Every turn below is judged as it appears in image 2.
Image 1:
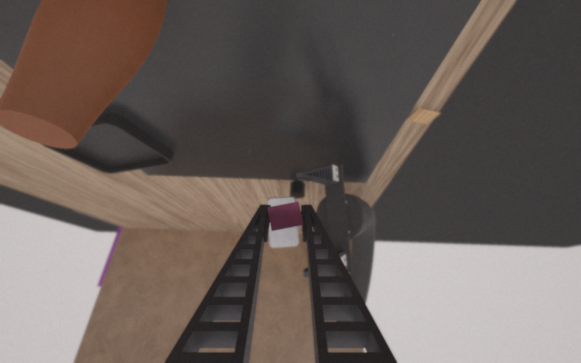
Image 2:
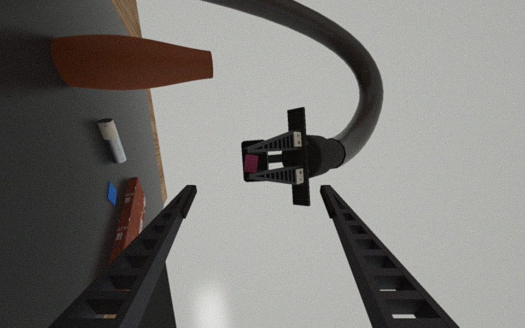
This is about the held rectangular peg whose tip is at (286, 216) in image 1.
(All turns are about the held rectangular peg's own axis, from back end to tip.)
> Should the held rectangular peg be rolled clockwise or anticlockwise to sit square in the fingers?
anticlockwise
